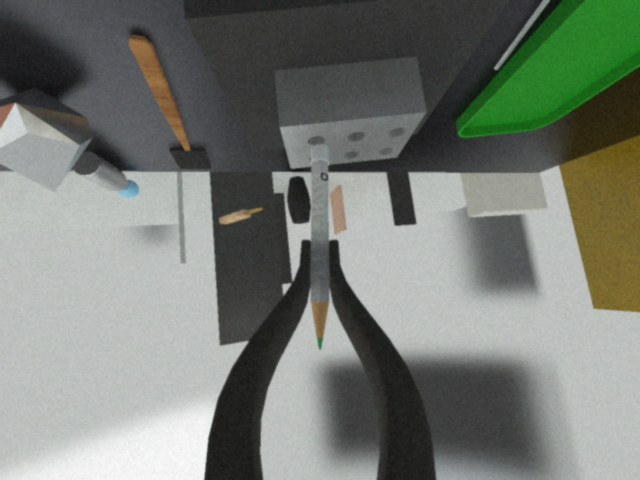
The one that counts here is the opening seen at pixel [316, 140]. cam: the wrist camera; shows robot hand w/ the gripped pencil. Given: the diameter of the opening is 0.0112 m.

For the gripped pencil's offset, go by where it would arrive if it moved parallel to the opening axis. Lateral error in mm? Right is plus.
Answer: 1.5 mm
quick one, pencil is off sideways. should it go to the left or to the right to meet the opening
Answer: to the left
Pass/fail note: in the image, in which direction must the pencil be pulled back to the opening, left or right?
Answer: Left
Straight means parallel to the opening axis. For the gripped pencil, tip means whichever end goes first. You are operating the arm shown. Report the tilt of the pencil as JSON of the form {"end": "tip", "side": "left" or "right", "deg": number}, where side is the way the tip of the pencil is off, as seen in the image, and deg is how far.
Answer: {"end": "tip", "side": "right", "deg": 6}
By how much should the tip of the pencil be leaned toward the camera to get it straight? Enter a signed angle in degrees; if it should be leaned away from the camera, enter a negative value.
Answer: 9°
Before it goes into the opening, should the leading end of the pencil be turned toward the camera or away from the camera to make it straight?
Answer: toward
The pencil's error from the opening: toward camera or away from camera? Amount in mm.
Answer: Toward camera, 20.5 mm.
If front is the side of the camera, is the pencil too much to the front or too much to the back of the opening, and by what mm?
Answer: Too much to the front, 20.5 mm.
